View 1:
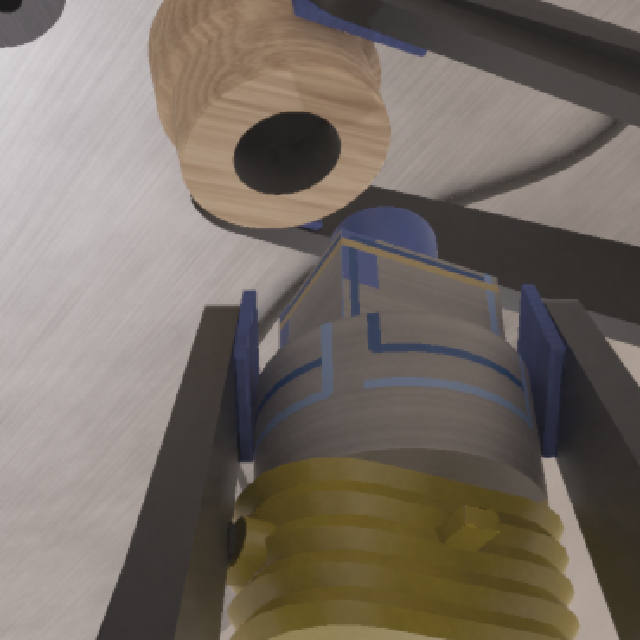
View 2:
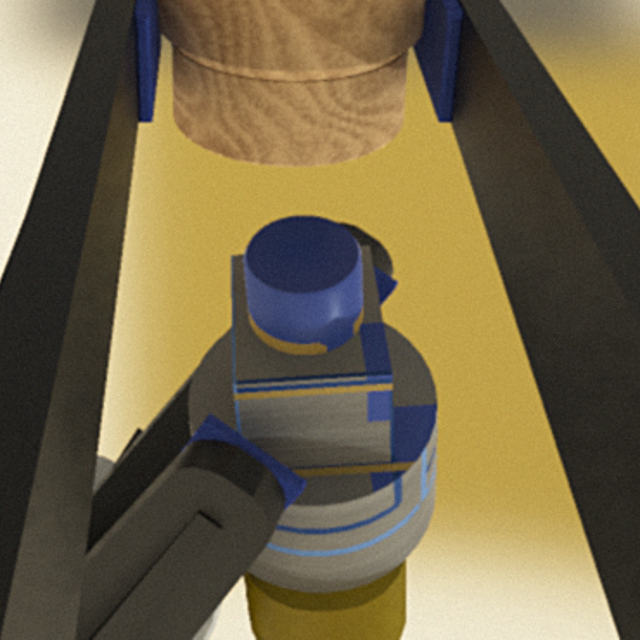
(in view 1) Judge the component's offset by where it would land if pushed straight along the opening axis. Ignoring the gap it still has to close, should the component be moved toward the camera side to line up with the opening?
Yes
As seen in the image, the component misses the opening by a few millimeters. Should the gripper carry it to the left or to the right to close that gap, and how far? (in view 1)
To the left, 8.1 mm
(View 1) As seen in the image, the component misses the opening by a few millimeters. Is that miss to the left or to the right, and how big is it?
To the right, 8.1 mm
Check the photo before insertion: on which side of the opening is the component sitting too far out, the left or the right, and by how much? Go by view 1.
The right, 8.1 mm
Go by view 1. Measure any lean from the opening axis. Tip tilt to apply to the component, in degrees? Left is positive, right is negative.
+11°
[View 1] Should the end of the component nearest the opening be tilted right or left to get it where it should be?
left
